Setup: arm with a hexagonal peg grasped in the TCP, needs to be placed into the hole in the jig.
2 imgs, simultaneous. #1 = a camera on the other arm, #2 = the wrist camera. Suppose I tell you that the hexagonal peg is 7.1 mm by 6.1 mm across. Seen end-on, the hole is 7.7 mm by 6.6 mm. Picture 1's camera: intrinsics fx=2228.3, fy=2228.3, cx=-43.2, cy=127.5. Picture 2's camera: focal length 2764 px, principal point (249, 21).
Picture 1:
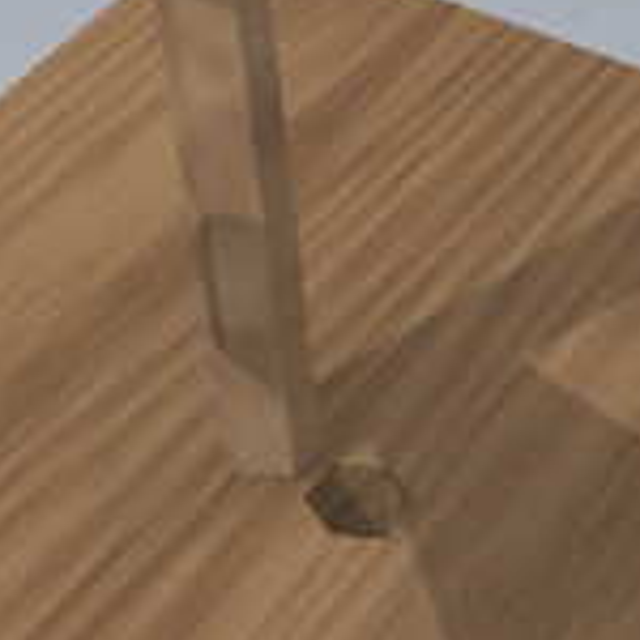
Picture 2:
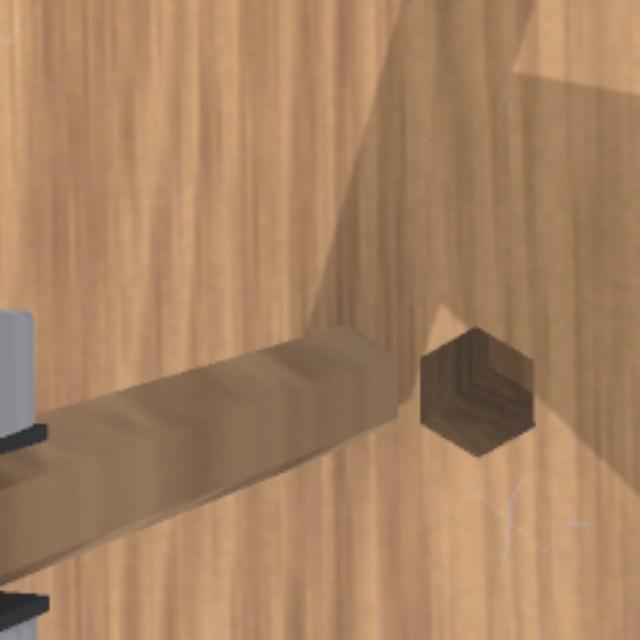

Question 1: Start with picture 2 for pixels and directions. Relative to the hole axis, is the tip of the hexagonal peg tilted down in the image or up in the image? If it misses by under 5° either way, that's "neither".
neither
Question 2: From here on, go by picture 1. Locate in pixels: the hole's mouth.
(359, 500)
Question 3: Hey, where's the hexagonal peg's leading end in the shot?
(271, 446)
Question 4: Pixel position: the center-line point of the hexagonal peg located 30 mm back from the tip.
(224, 88)
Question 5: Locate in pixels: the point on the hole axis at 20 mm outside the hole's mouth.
(372, 286)
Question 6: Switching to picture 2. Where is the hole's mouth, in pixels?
(477, 392)
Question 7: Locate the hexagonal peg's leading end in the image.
(348, 385)
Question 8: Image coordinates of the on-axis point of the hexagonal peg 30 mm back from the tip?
(121, 463)
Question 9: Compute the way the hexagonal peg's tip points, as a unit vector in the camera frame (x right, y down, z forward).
[0.39, -0.01, 0.92]
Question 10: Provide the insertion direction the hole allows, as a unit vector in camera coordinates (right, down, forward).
[0.26, -0.02, 0.97]
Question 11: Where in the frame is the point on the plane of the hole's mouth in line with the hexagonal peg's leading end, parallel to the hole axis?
(350, 383)
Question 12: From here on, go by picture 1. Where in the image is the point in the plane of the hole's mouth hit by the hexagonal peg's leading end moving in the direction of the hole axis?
(271, 452)
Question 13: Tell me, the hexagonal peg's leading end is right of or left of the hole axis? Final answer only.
left
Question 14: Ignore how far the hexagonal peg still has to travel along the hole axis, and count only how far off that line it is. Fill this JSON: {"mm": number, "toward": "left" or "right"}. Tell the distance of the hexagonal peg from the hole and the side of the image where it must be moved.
{"mm": 6.2, "toward": "right"}
